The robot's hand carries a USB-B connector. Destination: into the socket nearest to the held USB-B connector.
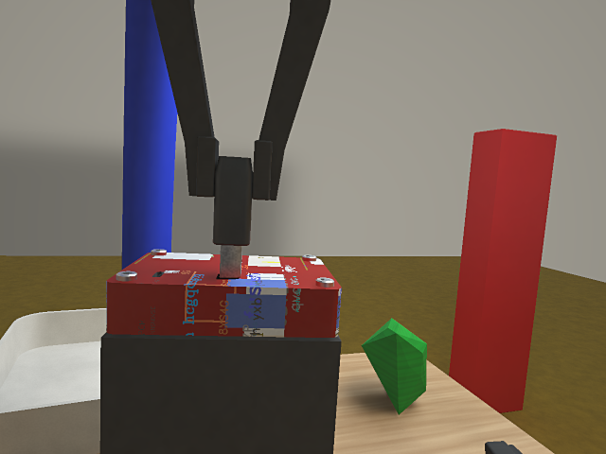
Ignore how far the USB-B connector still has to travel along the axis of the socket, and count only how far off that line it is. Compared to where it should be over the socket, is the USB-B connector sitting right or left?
right

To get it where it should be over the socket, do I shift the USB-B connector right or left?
left

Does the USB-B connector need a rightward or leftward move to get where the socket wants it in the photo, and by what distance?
Leftward, 0.9 mm
